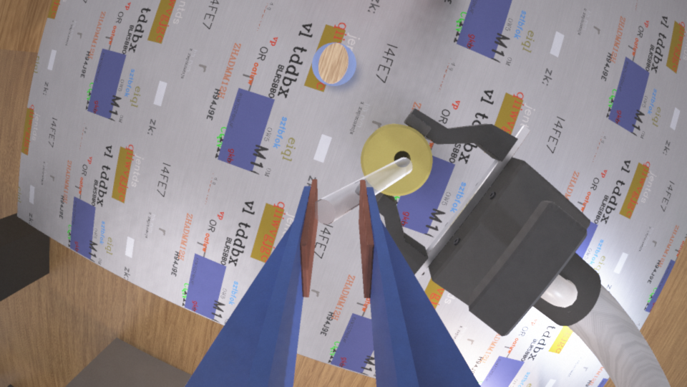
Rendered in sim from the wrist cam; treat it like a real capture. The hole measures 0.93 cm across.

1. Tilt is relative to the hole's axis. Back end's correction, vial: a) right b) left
a
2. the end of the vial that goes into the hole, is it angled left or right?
right
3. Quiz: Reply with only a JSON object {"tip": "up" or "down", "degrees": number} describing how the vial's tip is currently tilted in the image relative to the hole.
{"tip": "up", "degrees": 5}
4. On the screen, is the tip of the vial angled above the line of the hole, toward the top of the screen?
Yes
